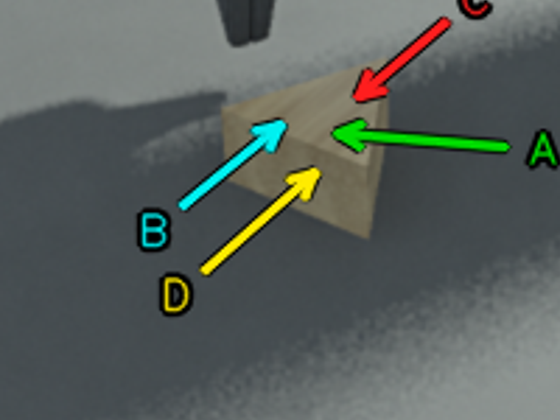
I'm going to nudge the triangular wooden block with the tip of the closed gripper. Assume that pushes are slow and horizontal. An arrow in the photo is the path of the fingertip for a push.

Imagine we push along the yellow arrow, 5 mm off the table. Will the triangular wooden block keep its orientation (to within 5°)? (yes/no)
yes
